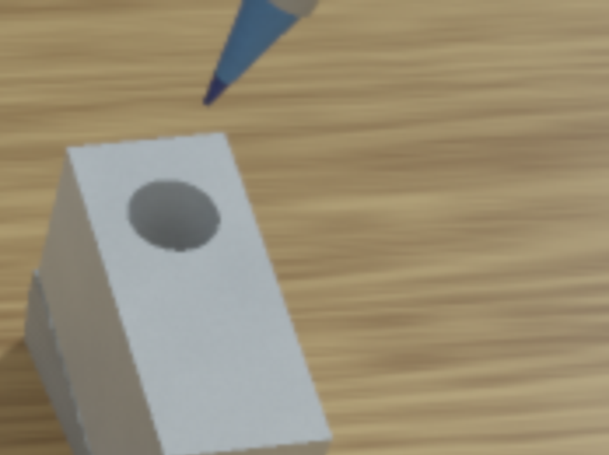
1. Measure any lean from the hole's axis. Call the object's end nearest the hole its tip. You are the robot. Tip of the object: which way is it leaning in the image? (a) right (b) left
b

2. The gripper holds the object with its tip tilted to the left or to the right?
The tip is tilted to the left.

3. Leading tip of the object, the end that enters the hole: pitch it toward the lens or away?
Away

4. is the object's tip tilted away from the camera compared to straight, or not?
no

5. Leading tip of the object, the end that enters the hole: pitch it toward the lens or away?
Away
